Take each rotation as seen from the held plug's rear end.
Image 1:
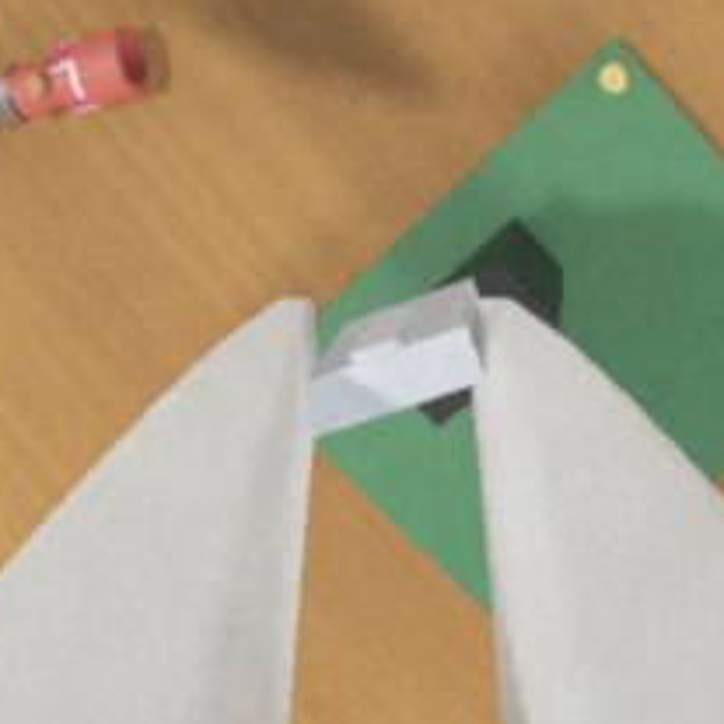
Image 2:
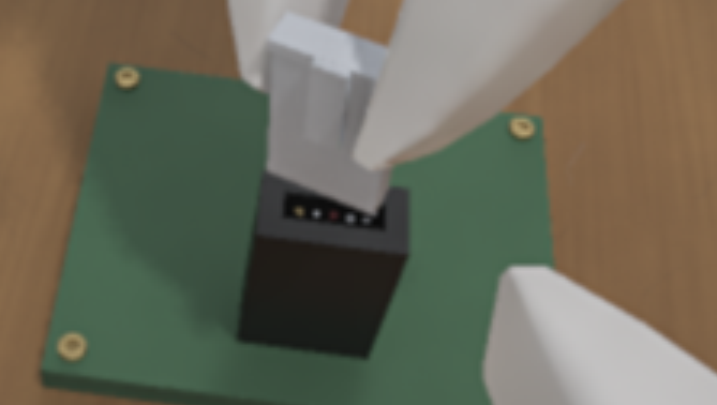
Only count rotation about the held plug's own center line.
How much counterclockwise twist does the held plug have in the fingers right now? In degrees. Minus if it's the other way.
22

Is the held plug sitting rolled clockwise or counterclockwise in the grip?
Counterclockwise
